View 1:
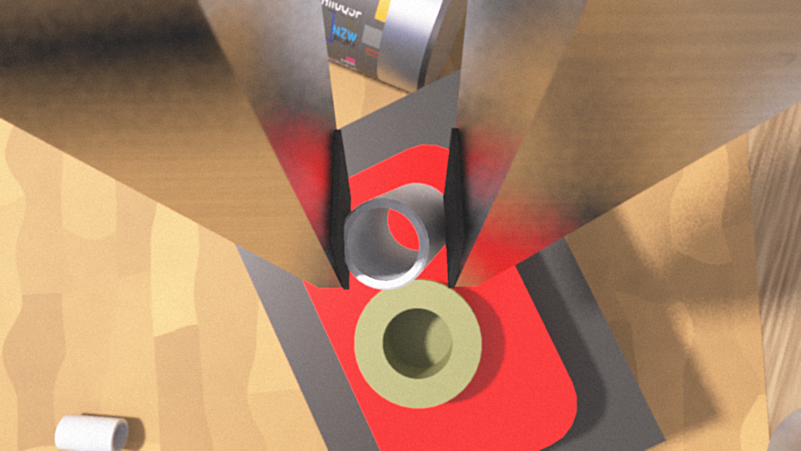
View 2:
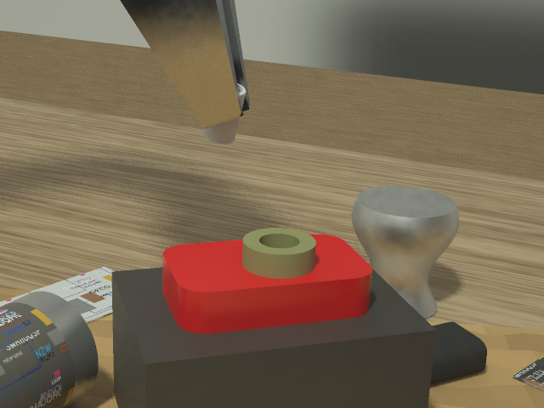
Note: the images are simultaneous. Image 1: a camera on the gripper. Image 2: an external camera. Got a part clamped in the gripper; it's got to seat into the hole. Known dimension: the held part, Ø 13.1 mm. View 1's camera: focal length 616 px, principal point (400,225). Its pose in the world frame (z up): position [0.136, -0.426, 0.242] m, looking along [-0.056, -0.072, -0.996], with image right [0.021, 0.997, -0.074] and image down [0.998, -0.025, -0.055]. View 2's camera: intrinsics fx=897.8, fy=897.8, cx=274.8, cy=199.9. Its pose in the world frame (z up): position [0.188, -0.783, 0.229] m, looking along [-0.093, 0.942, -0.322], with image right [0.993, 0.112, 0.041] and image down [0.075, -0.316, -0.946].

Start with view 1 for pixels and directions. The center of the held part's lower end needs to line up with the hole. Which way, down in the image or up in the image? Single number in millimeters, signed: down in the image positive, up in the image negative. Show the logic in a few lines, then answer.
Tip at (416,220), hole at (417,343)
Gap along the axis ≈ 42.8 mm
Pushed straight in, it lands at (425,231)
Its miss has a component of 111.8 px up in the image
Scale that way ≈ 4.14 px/mm
Offset = 111.8 / 4.14 = 27.0 mm
Answer: 27.0
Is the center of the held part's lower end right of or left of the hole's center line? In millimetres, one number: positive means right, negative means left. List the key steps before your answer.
Tip at (416,220), hole at (417,343)
Gap along the axis ≈ 42.8 mm
Pushed straight in, it lands at (425,231)
Its miss has a component of 7.9 px right
Scale that way ≈ 4.12 px/mm
Offset = 7.9 / 4.12 = 1.9 mm
Answer: 1.9
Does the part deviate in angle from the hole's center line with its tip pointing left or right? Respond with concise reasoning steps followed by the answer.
Tip at (416,220)
20 mm back along its center line: (386,242)
If it were straight, that would be at (410,211)
The difference has a component of 23.9 px left
At about 6.98 px/mm, that's 23.9 / 6.98 = 3.4 mm
Its rear end leans asin(3.4 / 20) = 10° that way, so its tip points right
Answer: right
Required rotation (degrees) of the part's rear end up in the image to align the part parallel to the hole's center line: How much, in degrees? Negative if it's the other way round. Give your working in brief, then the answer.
Tip at (416,220)
20 mm back along its center line: (386,242)
If it were straight, that would be at (410,211)
The difference has a component of 29.7 px down in the image
At about 7.0 px/mm, that's 29.7 / 7.0 = 4.2 mm
Its rear end leans asin(4.2 / 20) = 12° that way, so its tip points up in the image
Answer: 12
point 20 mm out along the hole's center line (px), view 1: (413,356)
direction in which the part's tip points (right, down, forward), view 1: [0.24, -0.16, 0.96]
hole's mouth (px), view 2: (279,240)
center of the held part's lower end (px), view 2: (219,136)
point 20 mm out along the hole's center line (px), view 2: (281,195)
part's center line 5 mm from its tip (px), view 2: (221,125)
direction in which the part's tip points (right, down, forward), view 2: [-0.23, 0.84, 0.49]
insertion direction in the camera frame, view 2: [-0.04, 0.95, 0.32]
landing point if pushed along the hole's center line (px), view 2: (217,233)
